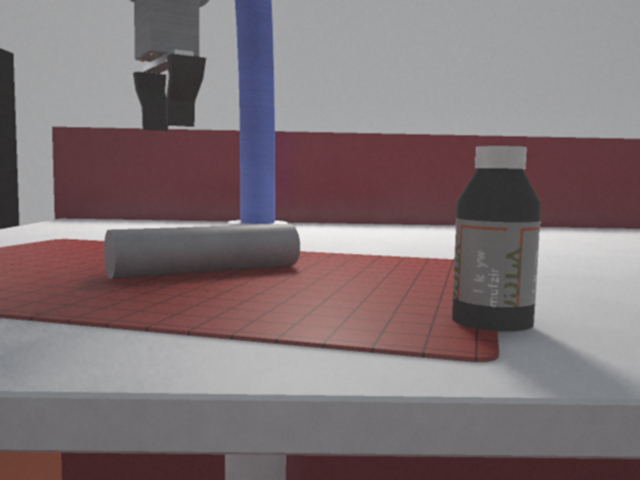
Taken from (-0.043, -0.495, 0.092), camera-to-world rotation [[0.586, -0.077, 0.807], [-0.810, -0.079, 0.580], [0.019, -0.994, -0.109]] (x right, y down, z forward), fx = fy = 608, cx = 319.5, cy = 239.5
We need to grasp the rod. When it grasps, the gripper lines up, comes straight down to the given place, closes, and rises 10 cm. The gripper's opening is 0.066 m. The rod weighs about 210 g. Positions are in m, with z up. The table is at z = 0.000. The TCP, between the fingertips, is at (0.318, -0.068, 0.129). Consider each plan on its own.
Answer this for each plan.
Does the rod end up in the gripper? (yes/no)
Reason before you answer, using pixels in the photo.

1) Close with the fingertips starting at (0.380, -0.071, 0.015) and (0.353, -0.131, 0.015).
Open fingertips: (220, 250) and (246, 259)
Their height above the table: 0.015 m
Way in: clear.
The fingers overlap it by 0.027 m from their tips.
Width at the pads: 0.041 m
Once gripped, the pads press on it head-on.
Weight: about 210 g
Center of mass: (207, 249), 0.024 m horizontally from the middle of where it's gripped
The pads can hold that.
Answer: yes

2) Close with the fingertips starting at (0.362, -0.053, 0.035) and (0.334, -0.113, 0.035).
Open fingertips: (193, 230) and (216, 237)
Their height above the table: 0.035 m
Way in: clear.
The fingers overlap it by 0.007 m from their tips.
They meet a corner or a slope.
That's too steep for friction to hold.
Answer: no

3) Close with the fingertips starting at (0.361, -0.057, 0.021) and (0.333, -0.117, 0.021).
Open fingertips: (195, 245) and (218, 253)
Their height above the table: 0.021 m
Way in: clear.
The fingers overlap it by 0.021 m from their tips.
Width at the pads: 0.042 m
Once gripped, the pads press on it about 5° from head-on.
Weight: about 210 g
Center of mass: (207, 249), 0.001 m horizontally from the middle of where it's gripped
The pads can hold that.
Answer: yes

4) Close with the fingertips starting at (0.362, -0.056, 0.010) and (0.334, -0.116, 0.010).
Open fingertips: (196, 256) and (219, 265)
Their height above the table: 0.010 m
Way in: clear.
The fingers overlap it by 0.032 m from their tips.
Width at the pads: 0.042 m
Once gripped, the pads press on it head-on.
Weight: about 210 g
Center of mass: (207, 249), 0.001 m horizontally from the middle of where it's gripped
The pads can hold that.
Answer: yes

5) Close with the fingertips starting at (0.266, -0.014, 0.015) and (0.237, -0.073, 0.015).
Open fingertips: (81, 256) and (92, 267)
Their height above the table: 0.015 m
Way in: clear.
Between the pads: nothing. They close 0.005 m to the side of it.
Answer: no
